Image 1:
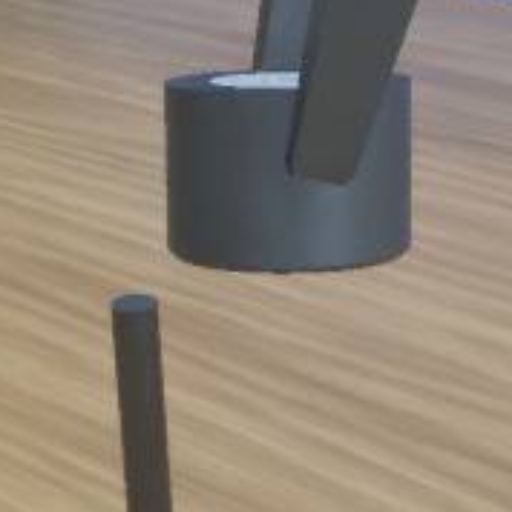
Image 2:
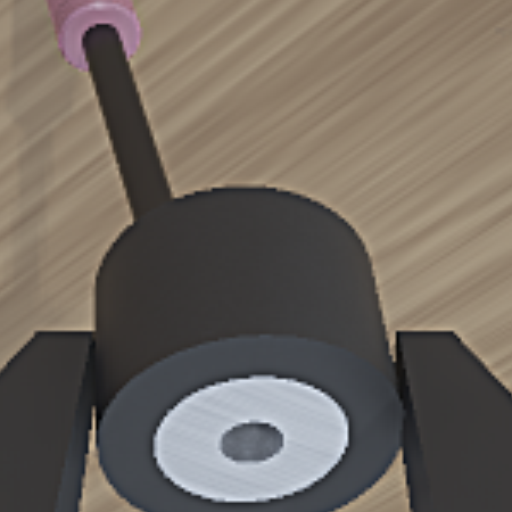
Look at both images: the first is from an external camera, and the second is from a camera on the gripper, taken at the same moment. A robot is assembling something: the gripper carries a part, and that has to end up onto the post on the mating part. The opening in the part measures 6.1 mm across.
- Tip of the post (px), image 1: (134, 302)
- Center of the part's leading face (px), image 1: (288, 251)
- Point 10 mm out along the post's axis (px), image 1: (128, 225)
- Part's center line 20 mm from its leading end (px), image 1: (287, 84)
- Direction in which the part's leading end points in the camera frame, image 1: [0.03, 0.98, 0.19]
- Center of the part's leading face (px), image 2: (233, 289)
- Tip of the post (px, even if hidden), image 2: (203, 368)
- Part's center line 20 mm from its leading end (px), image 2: (251, 438)
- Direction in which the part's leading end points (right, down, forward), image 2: [-0.09, -0.75, 0.65]
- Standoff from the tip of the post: 6 mm
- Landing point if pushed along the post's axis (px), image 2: (220, 252)
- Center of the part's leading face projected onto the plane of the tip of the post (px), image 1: (290, 294)

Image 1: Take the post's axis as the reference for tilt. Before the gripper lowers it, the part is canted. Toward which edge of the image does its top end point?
Right

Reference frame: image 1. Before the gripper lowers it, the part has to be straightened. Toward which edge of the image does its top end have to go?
Left

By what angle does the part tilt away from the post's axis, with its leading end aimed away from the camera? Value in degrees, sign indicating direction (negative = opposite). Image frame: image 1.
-10

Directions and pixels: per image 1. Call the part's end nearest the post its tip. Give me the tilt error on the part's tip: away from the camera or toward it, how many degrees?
Toward the camera, 10°

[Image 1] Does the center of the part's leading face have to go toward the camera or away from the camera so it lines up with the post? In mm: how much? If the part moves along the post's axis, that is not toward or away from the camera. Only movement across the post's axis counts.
0 mm

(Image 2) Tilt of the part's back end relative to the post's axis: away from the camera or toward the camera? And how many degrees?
Toward, 5°

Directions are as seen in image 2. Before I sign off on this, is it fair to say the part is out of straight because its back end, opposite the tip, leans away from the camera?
No
